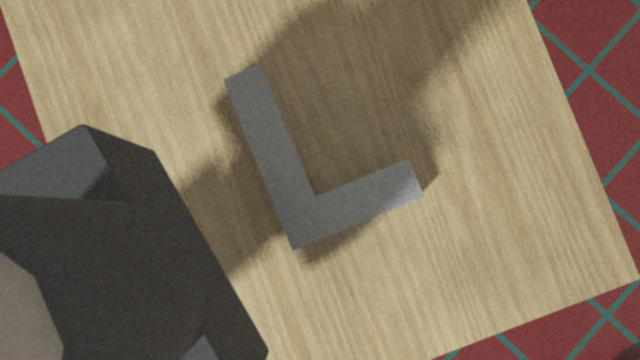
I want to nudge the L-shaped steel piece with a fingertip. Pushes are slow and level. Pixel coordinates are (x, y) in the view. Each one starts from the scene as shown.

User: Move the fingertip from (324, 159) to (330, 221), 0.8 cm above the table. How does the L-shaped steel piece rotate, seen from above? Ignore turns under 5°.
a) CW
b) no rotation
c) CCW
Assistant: a

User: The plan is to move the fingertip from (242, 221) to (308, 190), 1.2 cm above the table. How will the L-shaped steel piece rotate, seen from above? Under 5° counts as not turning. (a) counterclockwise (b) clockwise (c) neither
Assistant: a

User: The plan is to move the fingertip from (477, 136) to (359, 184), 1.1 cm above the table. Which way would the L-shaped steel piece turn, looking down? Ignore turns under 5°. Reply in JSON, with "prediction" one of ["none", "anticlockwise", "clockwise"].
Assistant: {"prediction": "clockwise"}

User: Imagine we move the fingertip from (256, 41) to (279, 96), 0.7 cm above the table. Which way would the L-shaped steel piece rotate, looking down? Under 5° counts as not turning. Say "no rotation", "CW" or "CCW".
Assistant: no rotation

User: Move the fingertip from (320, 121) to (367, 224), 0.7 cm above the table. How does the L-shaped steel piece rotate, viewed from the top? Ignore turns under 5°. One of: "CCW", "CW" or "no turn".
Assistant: CW

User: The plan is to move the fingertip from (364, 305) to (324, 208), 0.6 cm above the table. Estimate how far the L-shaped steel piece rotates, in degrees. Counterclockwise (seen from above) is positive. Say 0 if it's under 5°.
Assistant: 0

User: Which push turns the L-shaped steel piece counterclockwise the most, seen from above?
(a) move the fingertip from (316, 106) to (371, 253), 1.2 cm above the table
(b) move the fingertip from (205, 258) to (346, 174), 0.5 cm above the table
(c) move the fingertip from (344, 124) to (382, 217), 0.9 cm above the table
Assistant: (b)
